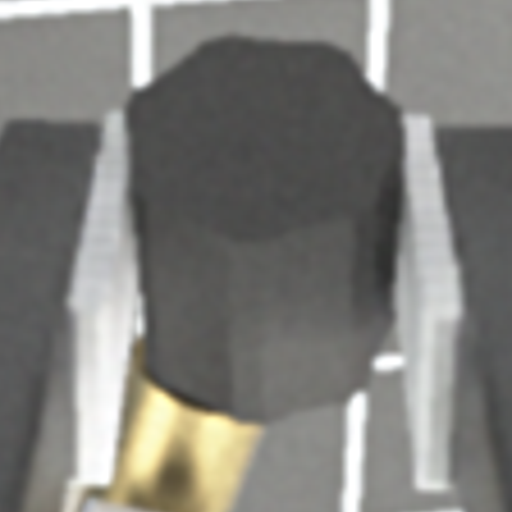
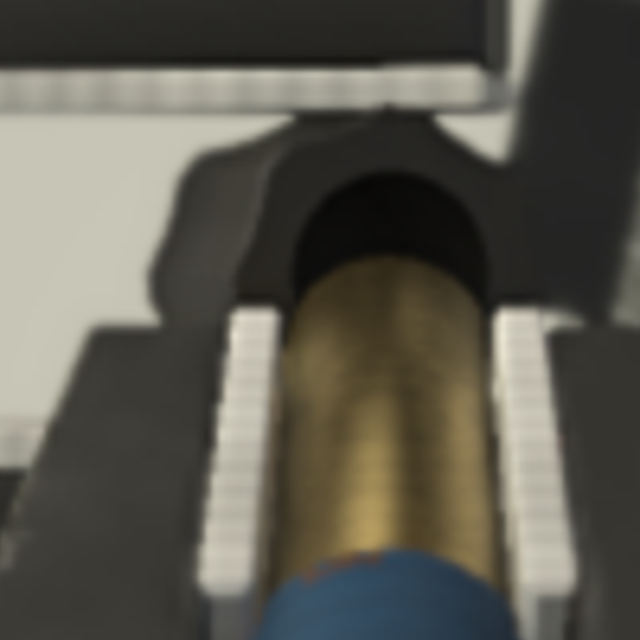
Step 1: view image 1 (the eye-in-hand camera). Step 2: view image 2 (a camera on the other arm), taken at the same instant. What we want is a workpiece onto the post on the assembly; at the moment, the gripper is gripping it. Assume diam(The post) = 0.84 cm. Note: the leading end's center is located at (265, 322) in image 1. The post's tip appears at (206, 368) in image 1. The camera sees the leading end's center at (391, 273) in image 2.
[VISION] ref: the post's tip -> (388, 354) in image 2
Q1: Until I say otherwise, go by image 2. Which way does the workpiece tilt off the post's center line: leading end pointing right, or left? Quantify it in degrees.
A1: right, 17°
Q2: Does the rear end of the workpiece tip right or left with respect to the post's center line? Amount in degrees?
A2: left, 17°
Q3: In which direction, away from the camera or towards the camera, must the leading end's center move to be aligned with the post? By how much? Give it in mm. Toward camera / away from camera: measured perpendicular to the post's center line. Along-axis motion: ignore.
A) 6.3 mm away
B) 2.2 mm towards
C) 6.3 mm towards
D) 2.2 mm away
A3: D
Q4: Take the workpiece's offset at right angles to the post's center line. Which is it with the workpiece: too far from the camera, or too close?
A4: Too close to the camera, 2.2 mm.
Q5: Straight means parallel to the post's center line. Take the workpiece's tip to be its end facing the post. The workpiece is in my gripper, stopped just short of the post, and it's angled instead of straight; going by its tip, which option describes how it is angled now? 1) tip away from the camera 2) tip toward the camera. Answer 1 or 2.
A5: 2
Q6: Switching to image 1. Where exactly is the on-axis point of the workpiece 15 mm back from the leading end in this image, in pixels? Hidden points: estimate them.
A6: (261, 134)
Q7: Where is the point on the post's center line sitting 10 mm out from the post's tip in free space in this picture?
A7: (260, 221)
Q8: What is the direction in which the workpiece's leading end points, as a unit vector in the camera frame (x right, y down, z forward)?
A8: [0.04, 0.65, 0.76]
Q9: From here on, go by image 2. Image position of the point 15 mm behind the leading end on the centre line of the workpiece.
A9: (295, 271)
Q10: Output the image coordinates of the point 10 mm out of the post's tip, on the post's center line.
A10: (388, 277)
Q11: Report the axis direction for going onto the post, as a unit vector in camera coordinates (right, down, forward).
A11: [0.00, 0.37, -0.93]
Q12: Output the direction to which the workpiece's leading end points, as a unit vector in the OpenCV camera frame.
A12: [0.30, 0.06, -0.95]
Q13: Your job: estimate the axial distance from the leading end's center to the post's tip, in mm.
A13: 3.8 mm
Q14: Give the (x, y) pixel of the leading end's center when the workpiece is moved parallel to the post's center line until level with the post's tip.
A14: (391, 303)
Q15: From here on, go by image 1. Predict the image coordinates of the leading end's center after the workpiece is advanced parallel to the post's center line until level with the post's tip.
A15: (244, 376)
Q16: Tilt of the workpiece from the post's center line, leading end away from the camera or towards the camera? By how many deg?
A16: away, 21°
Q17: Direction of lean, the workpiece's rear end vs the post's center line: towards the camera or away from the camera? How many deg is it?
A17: towards, 21°
